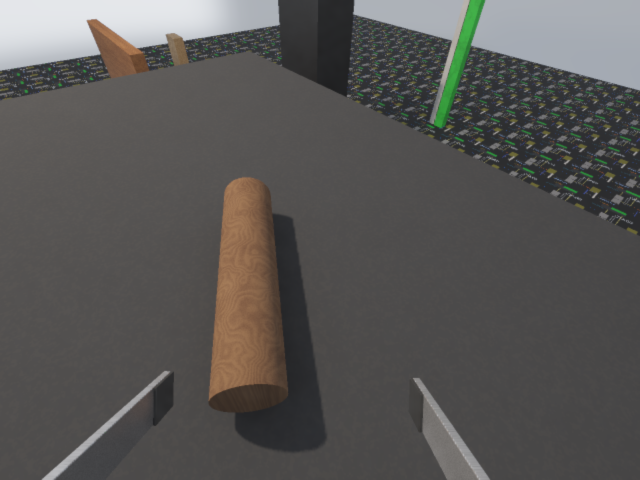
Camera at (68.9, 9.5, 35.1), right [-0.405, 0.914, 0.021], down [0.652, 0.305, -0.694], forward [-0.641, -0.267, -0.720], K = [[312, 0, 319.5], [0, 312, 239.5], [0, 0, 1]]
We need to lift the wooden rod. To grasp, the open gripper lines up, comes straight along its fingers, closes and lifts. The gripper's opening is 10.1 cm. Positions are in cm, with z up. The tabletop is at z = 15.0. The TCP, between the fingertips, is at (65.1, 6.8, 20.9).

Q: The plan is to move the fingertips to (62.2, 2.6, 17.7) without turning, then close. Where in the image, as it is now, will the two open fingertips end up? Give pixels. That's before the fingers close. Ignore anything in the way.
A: (168, 331) and (337, 335)

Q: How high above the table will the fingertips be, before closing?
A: 2.7 cm

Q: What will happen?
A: It's held firmly, and lifts cleanly.
